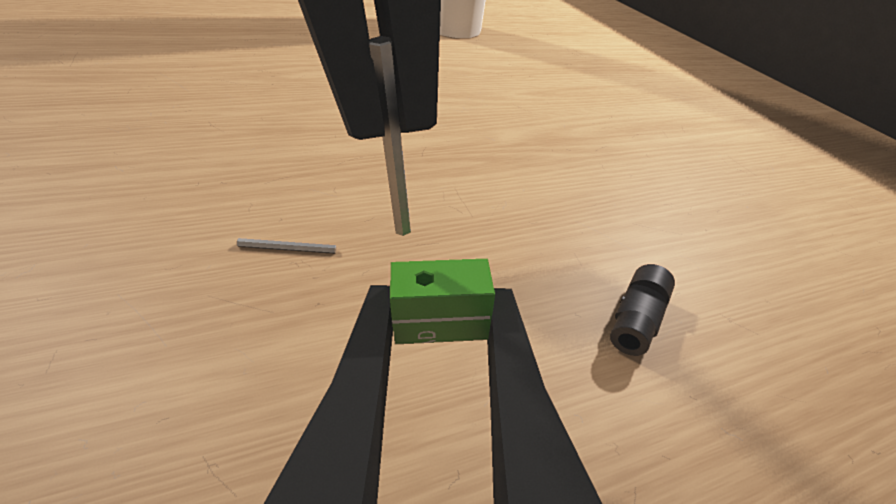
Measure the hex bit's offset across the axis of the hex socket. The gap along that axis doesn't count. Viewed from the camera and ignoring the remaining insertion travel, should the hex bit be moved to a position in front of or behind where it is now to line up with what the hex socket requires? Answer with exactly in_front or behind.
in_front
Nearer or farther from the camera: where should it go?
nearer
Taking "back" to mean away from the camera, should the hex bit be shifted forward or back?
forward
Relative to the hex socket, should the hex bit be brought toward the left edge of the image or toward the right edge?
It should be brought toward the right edge.
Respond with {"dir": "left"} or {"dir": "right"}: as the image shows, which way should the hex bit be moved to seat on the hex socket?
{"dir": "right"}
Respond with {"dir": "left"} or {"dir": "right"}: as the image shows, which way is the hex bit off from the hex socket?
{"dir": "left"}
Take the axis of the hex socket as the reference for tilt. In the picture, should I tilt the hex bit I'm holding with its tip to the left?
Yes
